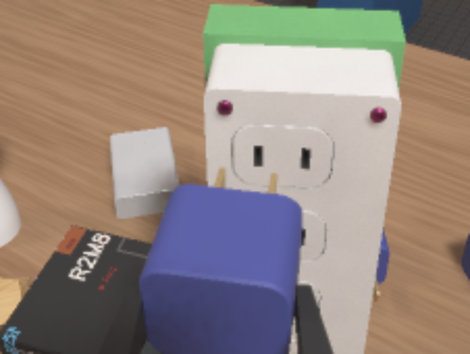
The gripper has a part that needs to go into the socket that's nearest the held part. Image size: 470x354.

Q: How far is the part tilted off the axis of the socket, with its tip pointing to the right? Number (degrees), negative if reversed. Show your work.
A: Tip at (248,179)
30 mm back along its center line: (225,277)
If it were straight, that would be at (237,278)
The difference has a component of 11.7 px to the left
At about 4.82 px/mm, that's 11.7 / 4.82 = 2.4 mm
Its rear end leans asin(2.4 / 30) = 5° that way, so its tip points to the right
=> 5
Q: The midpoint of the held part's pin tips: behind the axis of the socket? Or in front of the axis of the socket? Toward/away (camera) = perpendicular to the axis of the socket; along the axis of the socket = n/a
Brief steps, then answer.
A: Tip at (248,179), socket at (282,157)
Gap along the axis ≈ 15.7 mm
Pushed straight in, it lands at (253,138)
Its miss has a component of 16.6 px toward the viewer
Scale that way ≈ 2.89 px/mm
Offset = 16.6 / 2.89 = 5.7 mm
=> in front
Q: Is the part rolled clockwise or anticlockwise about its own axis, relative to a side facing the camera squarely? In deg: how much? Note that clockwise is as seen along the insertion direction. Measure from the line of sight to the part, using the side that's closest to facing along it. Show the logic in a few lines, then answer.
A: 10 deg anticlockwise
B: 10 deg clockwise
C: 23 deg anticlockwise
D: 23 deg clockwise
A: Across its tip, its midline runs from (220,175) to (277,182)
Square to the camera, that would run from (220,172) to (276,185)
So it's rolled about 10° anticlockwise
=> A
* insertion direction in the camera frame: [0.08, -0.54, 0.84]
